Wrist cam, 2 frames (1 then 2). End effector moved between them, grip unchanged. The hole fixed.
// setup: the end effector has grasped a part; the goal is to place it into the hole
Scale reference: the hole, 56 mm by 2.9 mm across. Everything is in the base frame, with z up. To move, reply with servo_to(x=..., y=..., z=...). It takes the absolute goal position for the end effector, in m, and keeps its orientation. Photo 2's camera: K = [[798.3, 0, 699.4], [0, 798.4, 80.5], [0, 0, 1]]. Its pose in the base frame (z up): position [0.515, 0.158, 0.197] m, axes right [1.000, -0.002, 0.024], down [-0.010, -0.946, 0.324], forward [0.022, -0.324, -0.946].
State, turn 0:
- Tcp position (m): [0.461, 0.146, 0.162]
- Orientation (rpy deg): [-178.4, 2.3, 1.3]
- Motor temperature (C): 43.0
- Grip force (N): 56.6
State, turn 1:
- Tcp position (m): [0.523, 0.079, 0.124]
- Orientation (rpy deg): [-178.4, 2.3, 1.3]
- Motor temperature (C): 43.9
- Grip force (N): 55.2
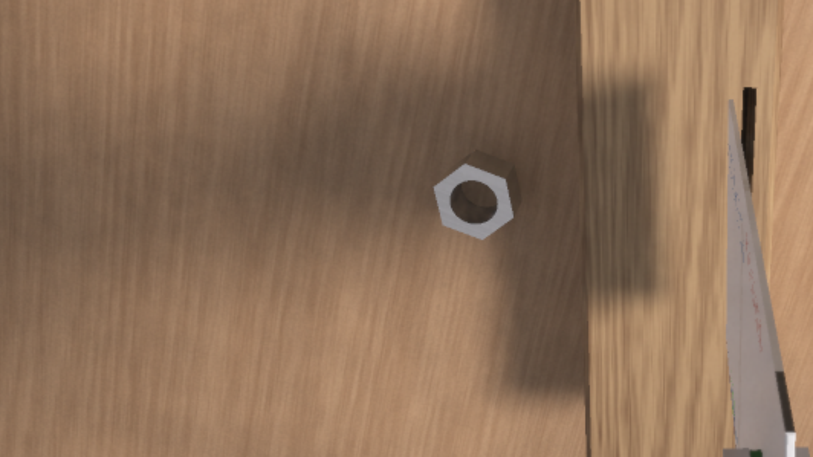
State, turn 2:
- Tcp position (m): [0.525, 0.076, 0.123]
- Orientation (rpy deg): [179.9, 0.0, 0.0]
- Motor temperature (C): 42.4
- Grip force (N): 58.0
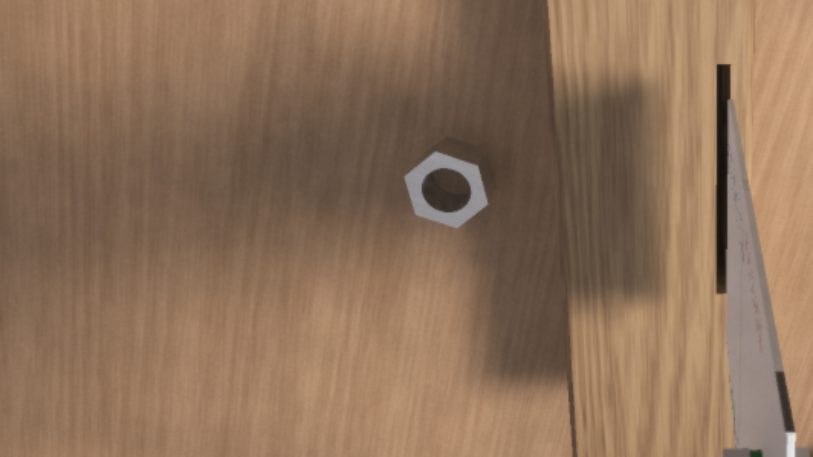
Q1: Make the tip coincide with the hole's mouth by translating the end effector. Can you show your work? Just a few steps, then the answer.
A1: Now at [0.525, 0.076, 0.123]
Move by [0.000, 0.001, -0.017]
x: 0.525 + 0.000 = 0.525
y: 0.076 + 0.001 = 0.077
z: 0.123 - 0.017 = 0.106
=> servo_to(x=0.525, y=0.077, z=0.106)
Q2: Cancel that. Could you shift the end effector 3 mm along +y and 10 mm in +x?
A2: servo_to(x=0.535, y=0.079, z=0.123)
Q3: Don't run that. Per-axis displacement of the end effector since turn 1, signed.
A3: [0.002, -0.003, -0.001]
